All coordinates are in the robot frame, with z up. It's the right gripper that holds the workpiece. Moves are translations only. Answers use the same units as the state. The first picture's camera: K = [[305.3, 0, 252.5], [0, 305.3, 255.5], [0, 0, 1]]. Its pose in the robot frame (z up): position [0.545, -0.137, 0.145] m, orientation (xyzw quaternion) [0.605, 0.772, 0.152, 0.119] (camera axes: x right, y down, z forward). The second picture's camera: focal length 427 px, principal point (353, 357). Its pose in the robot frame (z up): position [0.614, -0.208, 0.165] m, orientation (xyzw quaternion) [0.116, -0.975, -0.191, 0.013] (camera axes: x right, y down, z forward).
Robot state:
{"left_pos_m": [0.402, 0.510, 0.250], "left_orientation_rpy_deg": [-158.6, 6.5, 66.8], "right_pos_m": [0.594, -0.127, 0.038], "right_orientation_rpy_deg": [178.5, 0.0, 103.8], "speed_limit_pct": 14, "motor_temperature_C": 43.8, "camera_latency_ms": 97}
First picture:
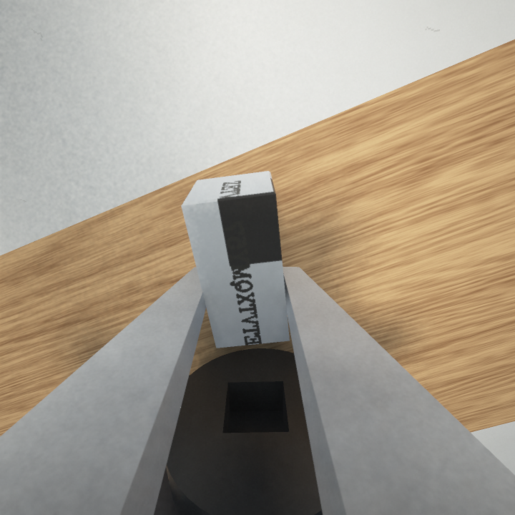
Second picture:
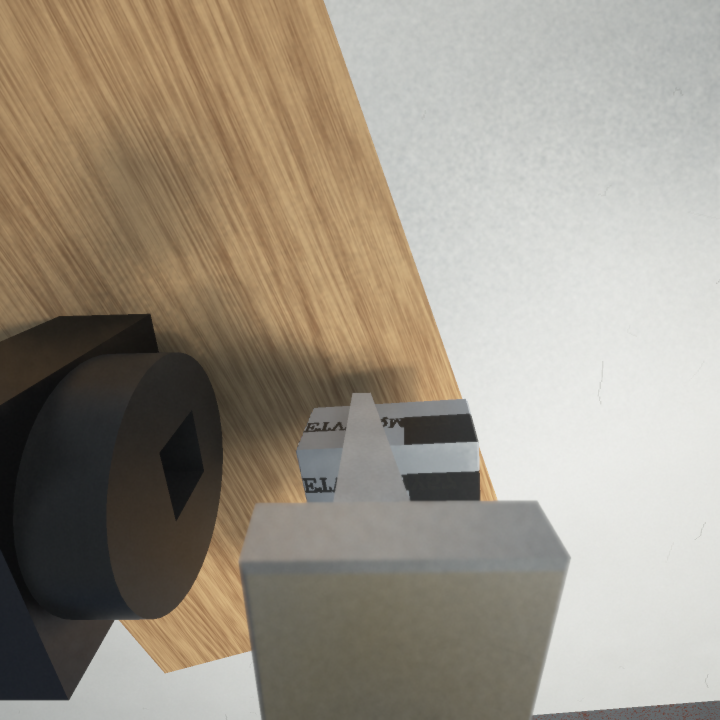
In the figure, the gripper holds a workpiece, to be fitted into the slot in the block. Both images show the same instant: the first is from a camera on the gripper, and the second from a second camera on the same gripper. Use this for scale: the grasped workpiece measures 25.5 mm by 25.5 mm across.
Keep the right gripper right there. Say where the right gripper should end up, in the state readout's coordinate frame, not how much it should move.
[0.594, -0.127, 0.038]

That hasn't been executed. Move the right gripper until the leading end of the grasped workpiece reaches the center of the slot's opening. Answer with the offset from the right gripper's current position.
[0.041, 0.011, 0.000]
